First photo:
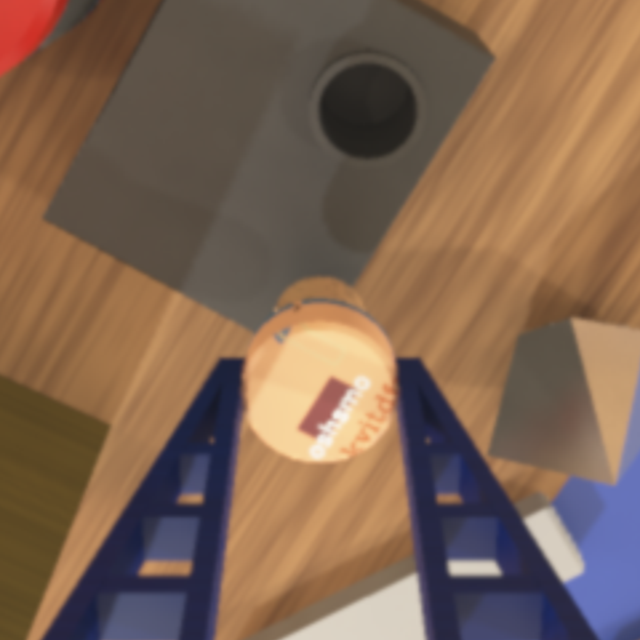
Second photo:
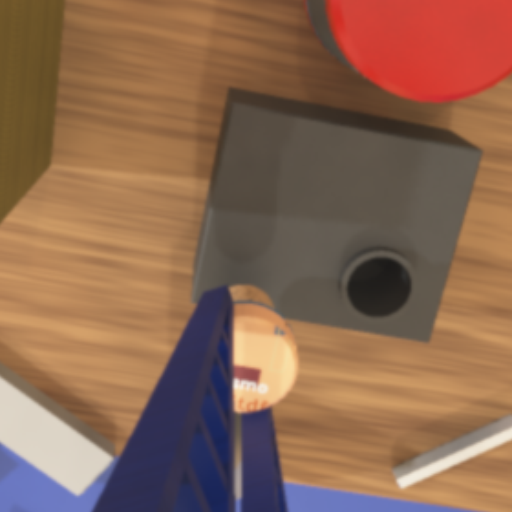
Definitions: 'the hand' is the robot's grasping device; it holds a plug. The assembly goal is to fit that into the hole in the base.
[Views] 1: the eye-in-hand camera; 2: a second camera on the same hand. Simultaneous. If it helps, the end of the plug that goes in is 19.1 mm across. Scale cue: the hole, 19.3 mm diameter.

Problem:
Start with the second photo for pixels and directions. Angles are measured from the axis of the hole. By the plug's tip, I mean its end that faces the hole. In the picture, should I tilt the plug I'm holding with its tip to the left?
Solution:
Yes
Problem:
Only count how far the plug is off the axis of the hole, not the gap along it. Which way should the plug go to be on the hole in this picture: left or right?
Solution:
right
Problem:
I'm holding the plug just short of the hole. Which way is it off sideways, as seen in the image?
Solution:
Left.
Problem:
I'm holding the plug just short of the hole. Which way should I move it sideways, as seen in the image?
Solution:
Right.
